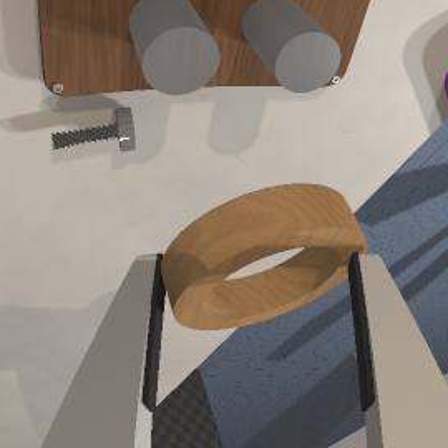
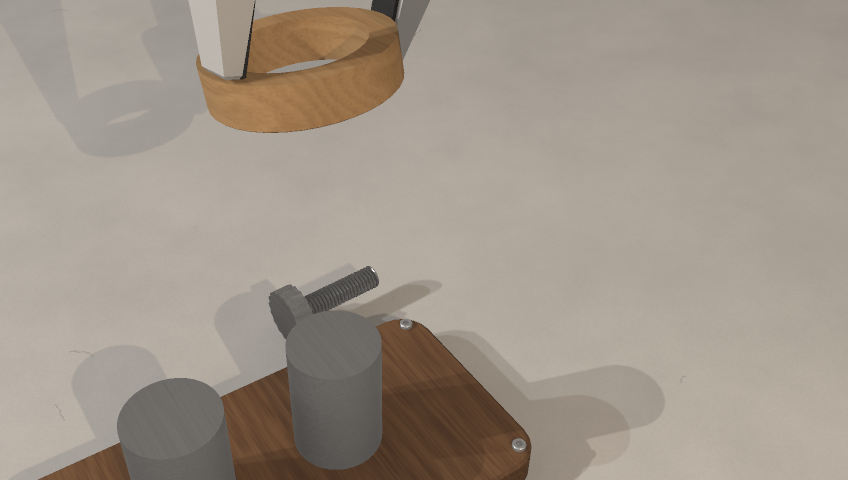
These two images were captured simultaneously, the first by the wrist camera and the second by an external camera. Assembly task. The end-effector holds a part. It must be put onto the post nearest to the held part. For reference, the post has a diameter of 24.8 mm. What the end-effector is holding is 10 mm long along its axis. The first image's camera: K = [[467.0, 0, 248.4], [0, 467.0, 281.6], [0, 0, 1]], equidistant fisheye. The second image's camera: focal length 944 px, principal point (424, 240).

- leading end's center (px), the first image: (256, 244)
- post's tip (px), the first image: (181, 62)
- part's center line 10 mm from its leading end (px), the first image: (273, 286)
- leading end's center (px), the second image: (306, 87)
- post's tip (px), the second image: (333, 343)
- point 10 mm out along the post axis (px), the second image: (332, 315)
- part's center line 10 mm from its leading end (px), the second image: (297, 43)
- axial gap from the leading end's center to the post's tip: 73 mm
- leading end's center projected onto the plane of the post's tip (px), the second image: (322, 333)
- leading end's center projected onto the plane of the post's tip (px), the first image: (182, 75)
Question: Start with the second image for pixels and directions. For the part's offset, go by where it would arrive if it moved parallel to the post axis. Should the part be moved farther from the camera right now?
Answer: No
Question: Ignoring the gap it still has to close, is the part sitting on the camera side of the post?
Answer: No
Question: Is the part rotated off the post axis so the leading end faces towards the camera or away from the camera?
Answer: towards
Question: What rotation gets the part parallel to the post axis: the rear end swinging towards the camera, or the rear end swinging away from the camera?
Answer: towards
